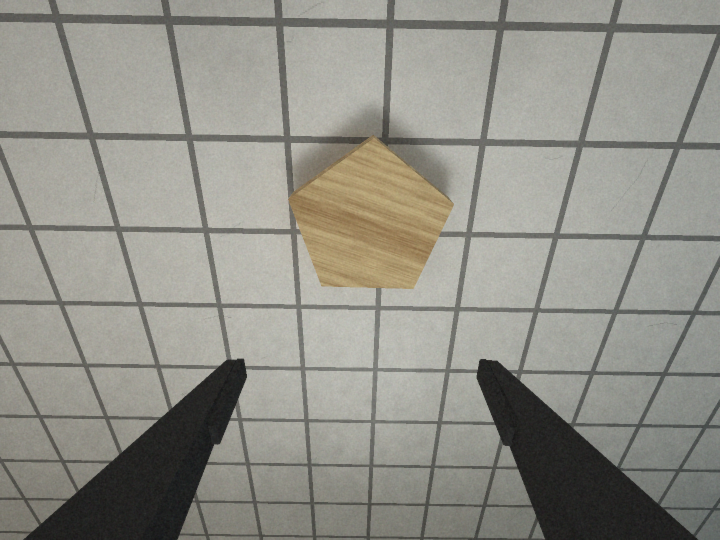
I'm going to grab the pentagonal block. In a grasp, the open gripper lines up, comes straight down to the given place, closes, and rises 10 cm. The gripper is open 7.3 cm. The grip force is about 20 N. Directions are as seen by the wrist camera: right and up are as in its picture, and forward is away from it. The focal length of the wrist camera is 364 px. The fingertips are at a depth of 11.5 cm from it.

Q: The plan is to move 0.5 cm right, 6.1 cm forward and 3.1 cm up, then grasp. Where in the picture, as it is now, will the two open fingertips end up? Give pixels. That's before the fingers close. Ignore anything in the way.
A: (295, 269) and (446, 269)

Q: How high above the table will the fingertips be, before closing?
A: 0.6 cm

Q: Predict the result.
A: It's held firmly, and lifts cleanly.
